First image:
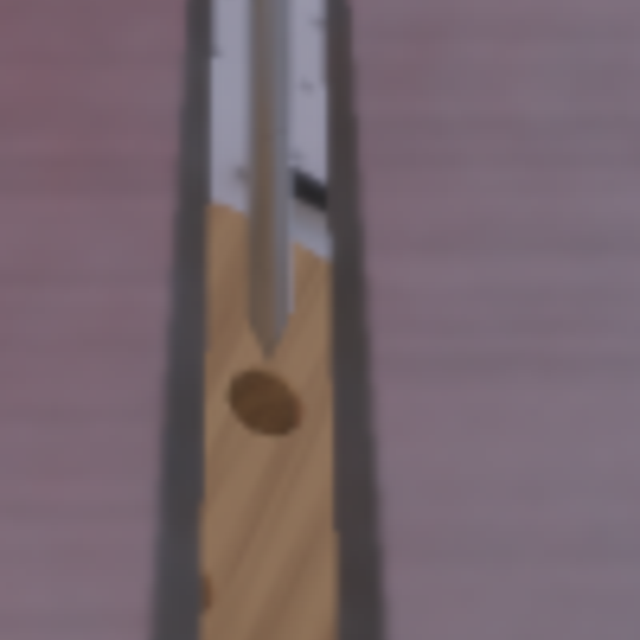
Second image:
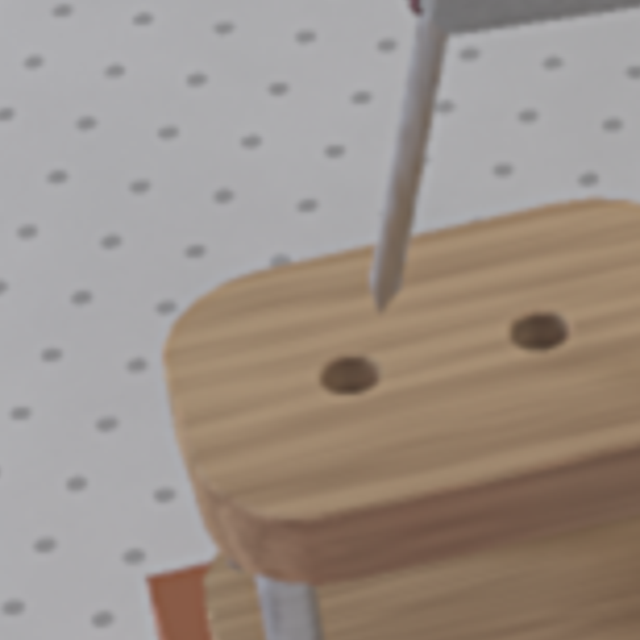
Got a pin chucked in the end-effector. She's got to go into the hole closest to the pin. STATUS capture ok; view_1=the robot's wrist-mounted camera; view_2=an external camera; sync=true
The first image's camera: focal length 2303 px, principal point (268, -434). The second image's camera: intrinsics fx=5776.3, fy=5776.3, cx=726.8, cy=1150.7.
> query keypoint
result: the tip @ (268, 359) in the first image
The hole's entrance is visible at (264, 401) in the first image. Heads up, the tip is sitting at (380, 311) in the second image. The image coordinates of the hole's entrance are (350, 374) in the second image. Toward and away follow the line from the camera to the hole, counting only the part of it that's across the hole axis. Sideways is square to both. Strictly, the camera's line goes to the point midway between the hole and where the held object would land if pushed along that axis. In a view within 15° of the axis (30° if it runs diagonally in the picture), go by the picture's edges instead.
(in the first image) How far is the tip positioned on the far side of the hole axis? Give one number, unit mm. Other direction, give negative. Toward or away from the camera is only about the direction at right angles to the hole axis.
-3.2

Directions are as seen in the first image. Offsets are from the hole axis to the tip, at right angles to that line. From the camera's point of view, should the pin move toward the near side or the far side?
Toward the far side.

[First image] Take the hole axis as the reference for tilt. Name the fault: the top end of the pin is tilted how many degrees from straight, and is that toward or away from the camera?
9 degrees toward the camera

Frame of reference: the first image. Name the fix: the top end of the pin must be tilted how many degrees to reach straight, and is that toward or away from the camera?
9 degrees away from the camera
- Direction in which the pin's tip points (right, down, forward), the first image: [0.00, 0.85, 0.53]
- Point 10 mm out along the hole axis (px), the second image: (336, 282)
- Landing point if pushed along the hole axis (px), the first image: (233, 423)
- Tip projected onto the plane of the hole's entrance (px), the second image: (389, 374)
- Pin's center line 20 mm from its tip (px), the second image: (406, 170)

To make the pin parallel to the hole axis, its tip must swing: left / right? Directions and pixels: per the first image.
Left

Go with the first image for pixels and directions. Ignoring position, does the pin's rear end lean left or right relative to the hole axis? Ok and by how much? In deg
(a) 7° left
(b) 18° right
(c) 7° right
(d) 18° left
d

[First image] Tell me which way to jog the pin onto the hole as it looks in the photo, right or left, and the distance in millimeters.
Right, 1.1 millimeters

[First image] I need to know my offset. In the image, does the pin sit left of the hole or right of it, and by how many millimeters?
Left of it, 1.1 mm
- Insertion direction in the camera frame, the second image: [0.07, 0.68, 0.73]
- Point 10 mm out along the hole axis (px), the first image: (317, 306)
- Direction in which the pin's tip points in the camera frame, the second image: [-0.16, 0.45, 0.88]
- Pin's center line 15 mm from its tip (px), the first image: (268, 199)

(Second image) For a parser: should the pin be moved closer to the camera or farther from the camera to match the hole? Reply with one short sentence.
It should be moved farther from the camera.

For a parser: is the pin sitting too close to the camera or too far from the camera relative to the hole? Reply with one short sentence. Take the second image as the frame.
It is too close to the camera.
